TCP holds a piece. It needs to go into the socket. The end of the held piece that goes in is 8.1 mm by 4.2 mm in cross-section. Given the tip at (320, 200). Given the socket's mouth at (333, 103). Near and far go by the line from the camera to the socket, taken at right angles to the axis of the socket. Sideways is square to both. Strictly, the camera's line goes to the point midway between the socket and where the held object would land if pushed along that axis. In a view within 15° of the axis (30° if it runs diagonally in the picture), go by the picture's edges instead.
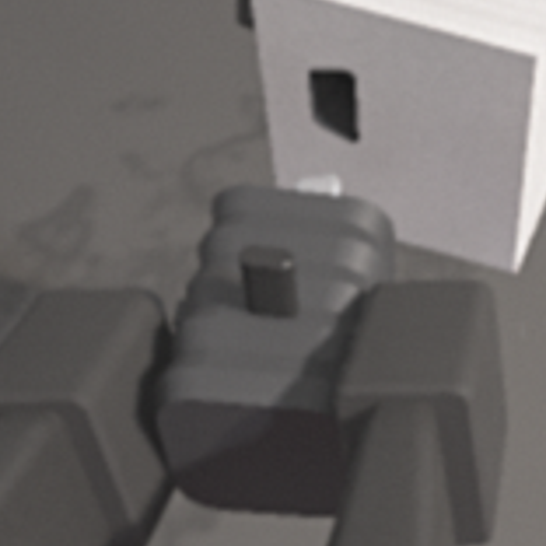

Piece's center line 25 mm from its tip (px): (273, 413)
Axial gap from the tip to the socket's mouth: 10.1 mm
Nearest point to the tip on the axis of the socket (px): (292, 169)
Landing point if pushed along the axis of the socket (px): (360, 133)
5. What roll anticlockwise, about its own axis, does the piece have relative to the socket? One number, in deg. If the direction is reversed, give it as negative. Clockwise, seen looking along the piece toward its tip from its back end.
-1
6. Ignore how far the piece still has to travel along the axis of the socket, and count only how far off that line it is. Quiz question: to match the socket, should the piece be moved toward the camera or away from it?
Toward it
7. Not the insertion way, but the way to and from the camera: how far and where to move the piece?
1.6 mm closer to the camera
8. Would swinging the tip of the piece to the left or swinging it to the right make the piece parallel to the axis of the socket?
Right
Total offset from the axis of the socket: 3.9 mm
